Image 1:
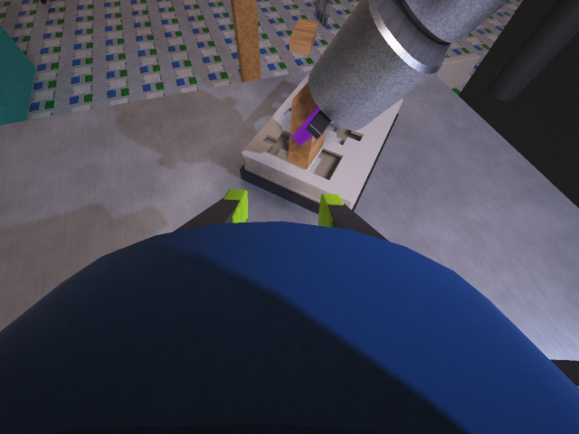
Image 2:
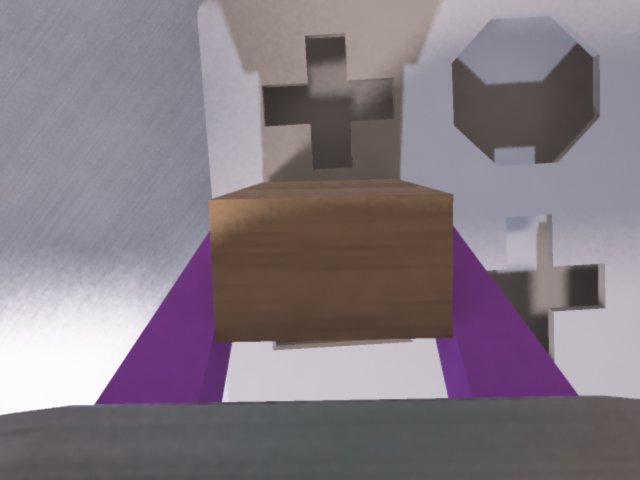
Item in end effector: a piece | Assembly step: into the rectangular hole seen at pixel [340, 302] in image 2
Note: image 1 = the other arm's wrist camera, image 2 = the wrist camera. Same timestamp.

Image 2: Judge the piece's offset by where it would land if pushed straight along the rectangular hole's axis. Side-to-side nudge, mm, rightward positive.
3 mm
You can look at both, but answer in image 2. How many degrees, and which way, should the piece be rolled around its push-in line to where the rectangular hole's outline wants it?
2.1° counterclockwise.
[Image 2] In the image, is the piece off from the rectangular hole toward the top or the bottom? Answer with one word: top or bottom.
top
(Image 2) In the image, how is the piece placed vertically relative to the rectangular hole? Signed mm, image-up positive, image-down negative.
+23 mm
